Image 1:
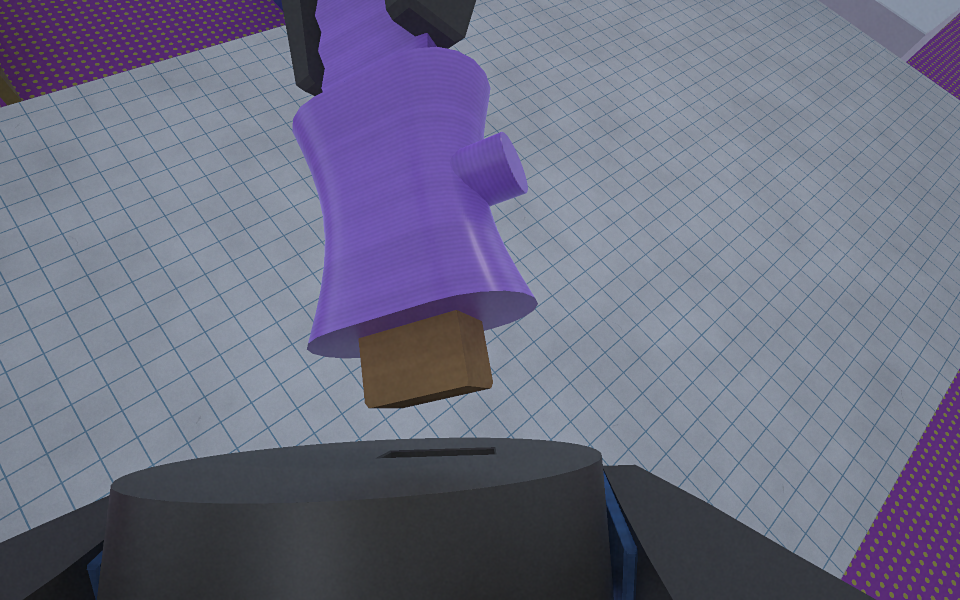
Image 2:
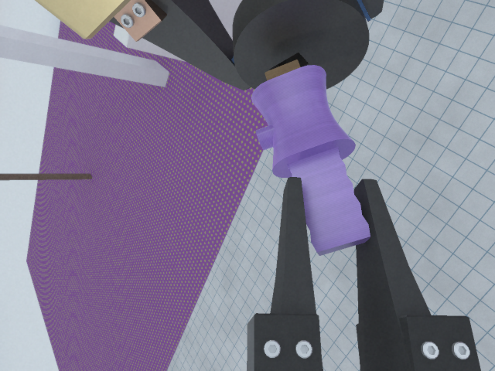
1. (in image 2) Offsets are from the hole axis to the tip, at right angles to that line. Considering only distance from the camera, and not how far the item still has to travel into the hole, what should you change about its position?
Move it farther from the camera
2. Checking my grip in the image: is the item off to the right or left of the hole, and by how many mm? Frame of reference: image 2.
Left, 3.0 mm
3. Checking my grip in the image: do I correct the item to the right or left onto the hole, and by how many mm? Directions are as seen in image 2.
Right, 3.0 mm
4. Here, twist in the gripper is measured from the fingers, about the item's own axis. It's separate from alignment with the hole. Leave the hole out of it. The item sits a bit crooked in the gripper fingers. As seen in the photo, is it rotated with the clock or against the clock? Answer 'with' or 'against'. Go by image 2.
against
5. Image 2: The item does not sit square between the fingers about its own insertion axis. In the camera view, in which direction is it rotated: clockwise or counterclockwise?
Counterclockwise
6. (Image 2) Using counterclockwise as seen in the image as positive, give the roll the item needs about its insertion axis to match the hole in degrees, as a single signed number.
21.2
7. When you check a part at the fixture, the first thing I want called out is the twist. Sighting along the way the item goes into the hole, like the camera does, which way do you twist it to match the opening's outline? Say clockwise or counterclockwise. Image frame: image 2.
counterclockwise
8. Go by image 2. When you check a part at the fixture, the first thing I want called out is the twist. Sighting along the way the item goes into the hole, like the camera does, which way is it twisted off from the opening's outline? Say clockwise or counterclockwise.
clockwise
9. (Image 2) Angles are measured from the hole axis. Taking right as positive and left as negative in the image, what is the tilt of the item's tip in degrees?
-9.6°
